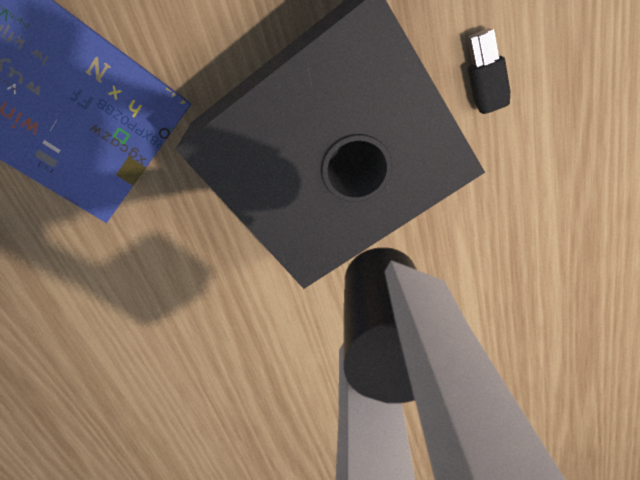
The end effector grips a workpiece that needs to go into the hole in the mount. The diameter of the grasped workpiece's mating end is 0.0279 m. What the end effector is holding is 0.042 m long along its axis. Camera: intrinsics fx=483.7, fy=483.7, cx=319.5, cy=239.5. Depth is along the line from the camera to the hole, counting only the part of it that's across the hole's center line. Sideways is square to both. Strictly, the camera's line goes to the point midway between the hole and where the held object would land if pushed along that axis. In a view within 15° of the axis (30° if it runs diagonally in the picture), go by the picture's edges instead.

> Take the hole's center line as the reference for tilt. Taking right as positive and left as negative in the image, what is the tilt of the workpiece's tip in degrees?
4°
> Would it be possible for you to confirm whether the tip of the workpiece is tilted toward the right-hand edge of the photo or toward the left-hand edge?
It is tilted toward the right-hand edge.
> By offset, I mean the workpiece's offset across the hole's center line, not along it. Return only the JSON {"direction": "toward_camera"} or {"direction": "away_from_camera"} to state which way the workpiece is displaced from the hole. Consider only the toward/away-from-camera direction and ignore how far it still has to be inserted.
{"direction": "away_from_camera"}
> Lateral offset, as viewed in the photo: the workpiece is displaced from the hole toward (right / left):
Left
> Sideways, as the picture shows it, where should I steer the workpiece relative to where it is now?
Further right
